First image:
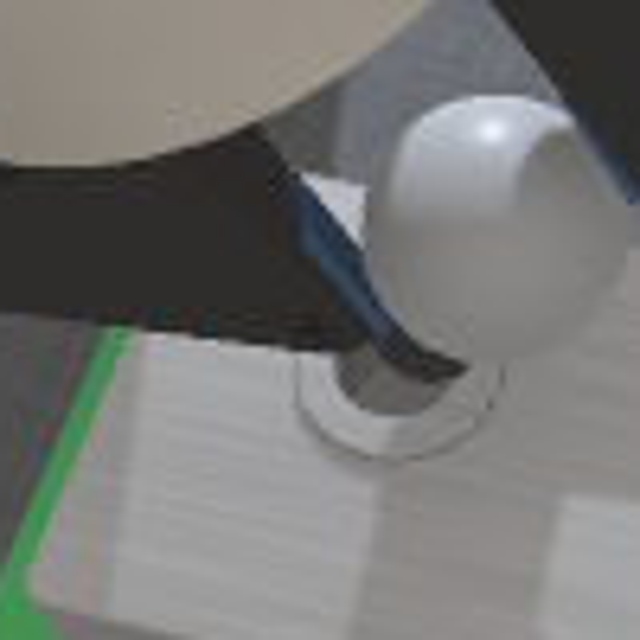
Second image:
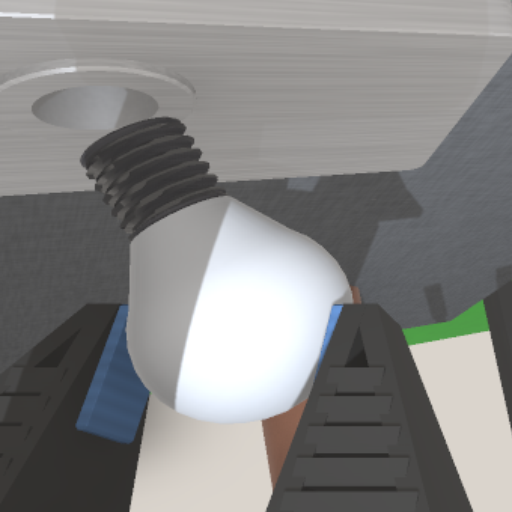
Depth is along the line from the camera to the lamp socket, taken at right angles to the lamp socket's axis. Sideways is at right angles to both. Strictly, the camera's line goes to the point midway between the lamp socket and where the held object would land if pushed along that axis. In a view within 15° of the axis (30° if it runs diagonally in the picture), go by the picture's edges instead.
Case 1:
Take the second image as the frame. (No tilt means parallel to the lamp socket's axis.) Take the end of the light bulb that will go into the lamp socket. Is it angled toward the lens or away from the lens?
Toward the lens
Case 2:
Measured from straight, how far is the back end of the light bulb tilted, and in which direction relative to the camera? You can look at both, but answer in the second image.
3.0°, away from the camera
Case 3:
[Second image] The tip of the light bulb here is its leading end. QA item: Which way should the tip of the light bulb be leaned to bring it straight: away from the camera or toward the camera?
The tip should be leaned 3.0° away from the camera.
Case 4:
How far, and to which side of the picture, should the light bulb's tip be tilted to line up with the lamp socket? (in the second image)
21.5° to the right
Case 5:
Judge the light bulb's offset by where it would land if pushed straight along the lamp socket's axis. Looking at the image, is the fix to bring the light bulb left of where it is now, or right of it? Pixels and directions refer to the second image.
The fix is to bring it left.
